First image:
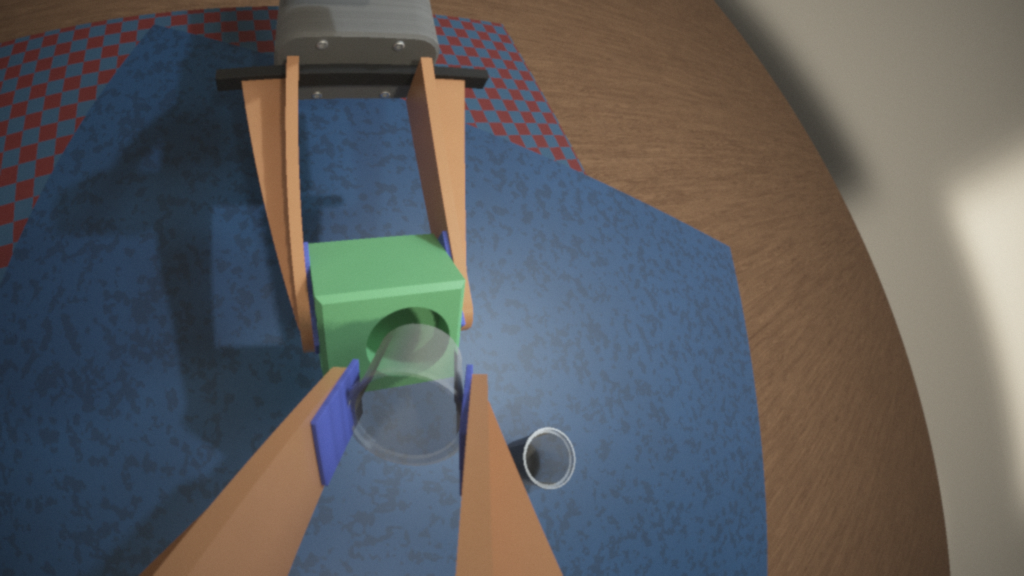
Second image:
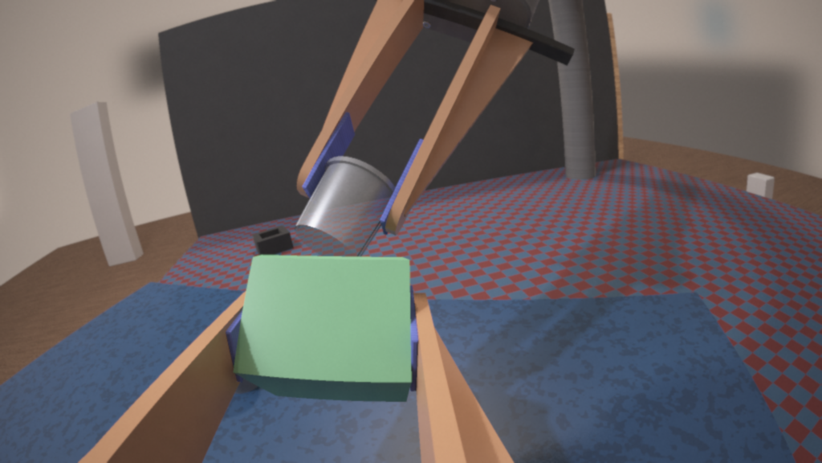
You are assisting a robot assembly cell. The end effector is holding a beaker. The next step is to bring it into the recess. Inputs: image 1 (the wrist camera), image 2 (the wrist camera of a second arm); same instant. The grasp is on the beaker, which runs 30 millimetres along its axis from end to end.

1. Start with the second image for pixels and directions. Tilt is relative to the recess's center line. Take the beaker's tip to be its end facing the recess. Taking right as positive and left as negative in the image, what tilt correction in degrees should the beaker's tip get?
22°

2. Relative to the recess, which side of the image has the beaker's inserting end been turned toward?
Left

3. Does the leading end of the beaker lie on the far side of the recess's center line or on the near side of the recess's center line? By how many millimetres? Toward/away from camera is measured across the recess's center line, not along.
Near side, 3.4 mm

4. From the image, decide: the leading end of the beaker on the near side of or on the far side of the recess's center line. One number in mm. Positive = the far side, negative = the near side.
-3.4

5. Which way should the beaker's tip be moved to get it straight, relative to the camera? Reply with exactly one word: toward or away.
toward
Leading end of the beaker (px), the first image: [419, 360]
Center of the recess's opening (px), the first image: [408, 343]
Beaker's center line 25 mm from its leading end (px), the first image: [408, 411]
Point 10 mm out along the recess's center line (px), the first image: [416, 361]
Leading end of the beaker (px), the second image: [325, 246]
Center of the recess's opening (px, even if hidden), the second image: [323, 282]
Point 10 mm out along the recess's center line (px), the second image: [326, 258]
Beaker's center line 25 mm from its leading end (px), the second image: [355, 194]
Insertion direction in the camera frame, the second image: [0.01, 0.84, -0.54]
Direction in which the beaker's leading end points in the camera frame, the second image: [-0.39, 0.81, -0.44]
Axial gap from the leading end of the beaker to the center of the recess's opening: 13.4 mm
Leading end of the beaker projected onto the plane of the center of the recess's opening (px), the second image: [321, 278]
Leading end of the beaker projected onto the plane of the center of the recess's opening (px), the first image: [409, 335]

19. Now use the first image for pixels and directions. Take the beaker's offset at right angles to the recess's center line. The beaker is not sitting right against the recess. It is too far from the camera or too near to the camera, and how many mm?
Too near to the camera, by 3.3 mm.
